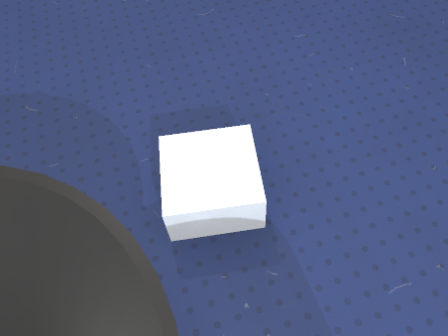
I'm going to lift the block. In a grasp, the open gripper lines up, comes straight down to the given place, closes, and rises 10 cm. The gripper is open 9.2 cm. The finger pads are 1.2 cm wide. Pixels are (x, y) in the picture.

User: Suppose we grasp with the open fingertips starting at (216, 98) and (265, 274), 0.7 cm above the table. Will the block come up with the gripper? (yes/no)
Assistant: yes
